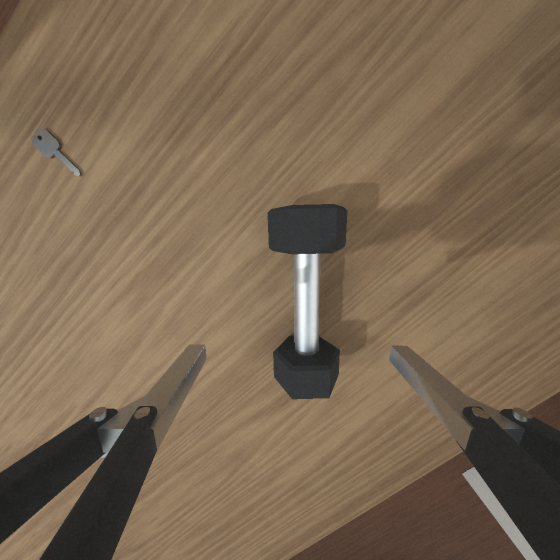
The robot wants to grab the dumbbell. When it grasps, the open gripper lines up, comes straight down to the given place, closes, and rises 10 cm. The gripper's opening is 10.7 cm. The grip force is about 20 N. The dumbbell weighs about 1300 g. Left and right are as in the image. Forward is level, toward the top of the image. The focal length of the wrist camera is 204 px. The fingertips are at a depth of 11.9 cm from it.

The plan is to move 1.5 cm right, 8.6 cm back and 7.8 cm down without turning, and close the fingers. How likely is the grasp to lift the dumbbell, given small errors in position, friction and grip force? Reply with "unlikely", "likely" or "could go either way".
unlikely
